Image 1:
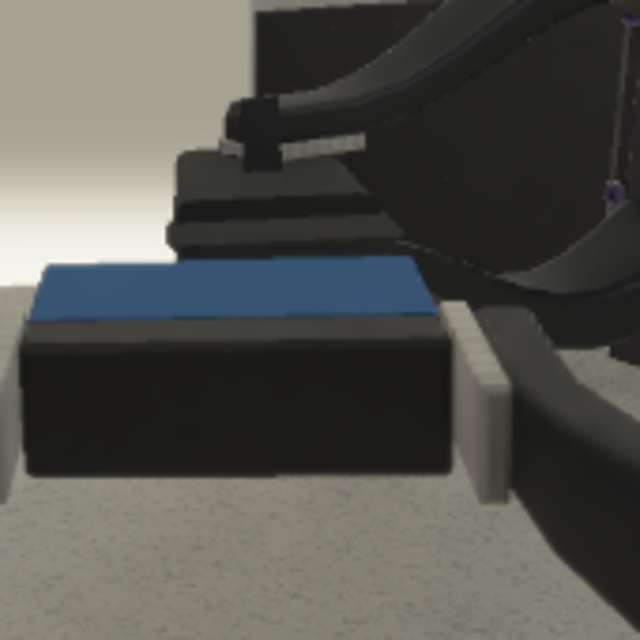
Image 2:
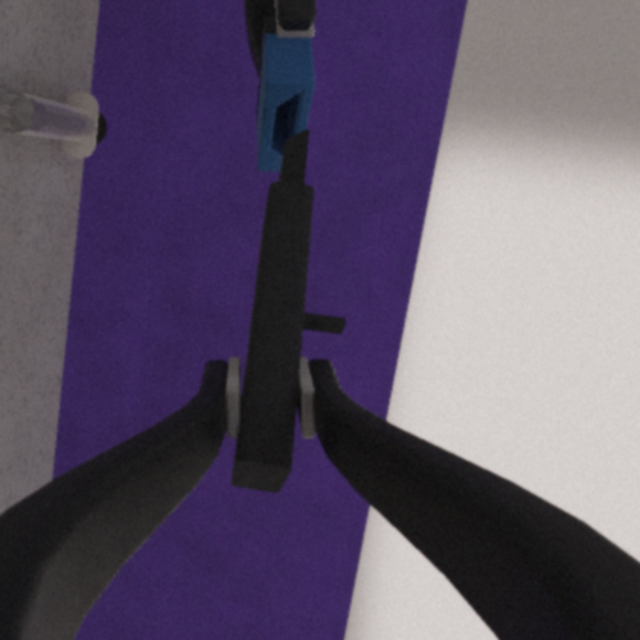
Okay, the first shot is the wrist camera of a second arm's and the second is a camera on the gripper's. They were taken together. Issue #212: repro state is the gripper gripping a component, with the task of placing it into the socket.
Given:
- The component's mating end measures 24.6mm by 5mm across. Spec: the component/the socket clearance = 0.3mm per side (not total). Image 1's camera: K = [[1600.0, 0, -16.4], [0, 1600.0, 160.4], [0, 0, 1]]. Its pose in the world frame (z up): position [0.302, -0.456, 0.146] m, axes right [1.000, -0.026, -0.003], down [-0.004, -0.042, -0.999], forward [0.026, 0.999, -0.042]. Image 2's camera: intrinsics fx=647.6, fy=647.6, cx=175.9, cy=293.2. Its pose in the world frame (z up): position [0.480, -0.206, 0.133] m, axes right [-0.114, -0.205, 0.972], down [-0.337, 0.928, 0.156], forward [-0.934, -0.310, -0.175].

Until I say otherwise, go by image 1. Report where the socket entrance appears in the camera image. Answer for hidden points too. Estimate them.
(226,318)
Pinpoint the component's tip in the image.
(285,263)
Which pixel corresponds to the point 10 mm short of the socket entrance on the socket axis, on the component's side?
(224,286)
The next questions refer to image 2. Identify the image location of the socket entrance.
(284,131)
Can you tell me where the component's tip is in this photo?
(292,159)
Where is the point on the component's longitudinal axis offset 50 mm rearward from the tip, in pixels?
(272,343)
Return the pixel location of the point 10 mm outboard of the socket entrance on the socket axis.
(285,160)
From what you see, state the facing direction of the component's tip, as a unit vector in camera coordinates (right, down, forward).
[0.16, -0.88, 0.46]
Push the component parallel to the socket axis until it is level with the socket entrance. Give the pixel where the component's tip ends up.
(289,113)
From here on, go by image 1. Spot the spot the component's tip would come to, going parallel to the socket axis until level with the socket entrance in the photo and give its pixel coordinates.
(294,309)
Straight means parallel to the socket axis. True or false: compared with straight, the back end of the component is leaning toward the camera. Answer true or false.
false
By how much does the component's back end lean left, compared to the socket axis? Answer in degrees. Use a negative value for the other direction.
1.2
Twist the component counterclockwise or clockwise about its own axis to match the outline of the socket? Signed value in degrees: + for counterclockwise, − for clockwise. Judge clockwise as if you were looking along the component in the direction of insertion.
1.2
